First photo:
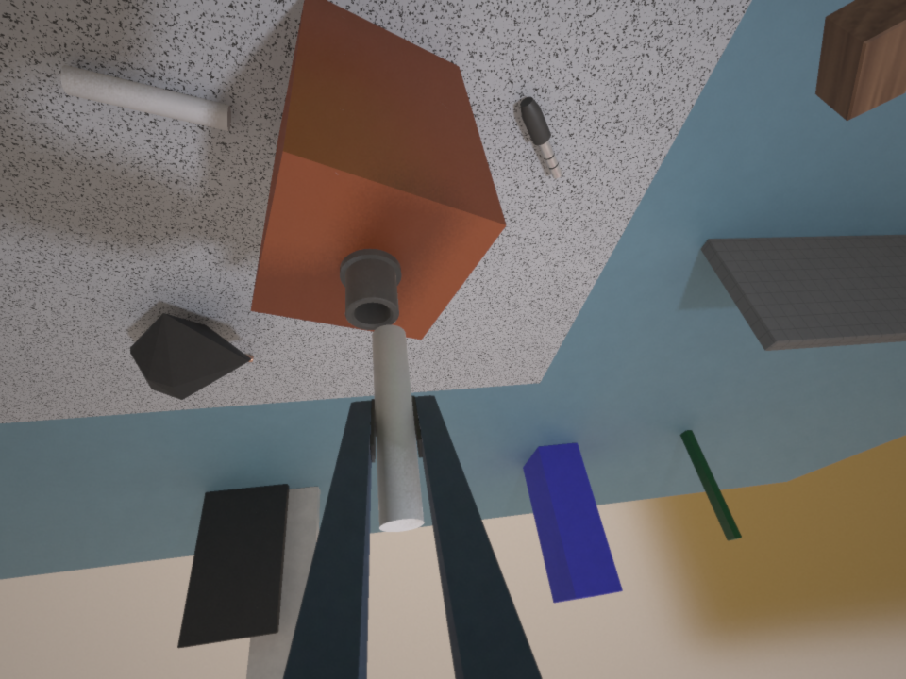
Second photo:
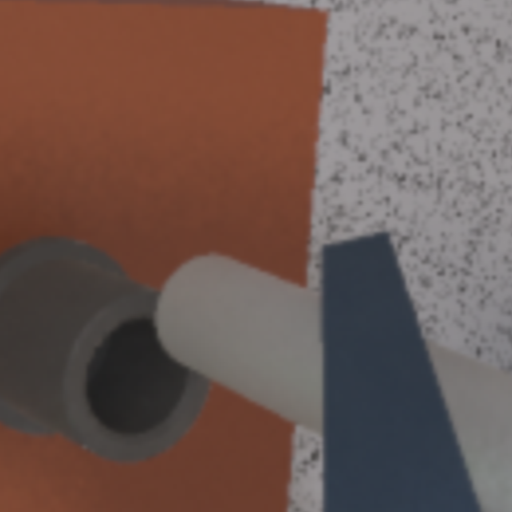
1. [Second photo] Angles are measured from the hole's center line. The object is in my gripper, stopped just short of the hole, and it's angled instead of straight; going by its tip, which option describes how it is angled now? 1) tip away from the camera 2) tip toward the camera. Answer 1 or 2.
1
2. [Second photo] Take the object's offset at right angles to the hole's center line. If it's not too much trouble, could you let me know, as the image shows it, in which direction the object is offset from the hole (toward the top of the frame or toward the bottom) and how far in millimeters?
Toward the top of the frame, 9.0 mm
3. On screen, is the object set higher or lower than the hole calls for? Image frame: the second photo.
higher
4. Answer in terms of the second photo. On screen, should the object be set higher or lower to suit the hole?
lower
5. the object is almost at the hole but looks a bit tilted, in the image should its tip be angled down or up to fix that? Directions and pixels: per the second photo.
its tip should be angled down.
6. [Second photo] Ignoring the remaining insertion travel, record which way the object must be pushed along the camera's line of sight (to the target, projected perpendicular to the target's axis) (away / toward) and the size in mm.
Toward, 1.6 mm
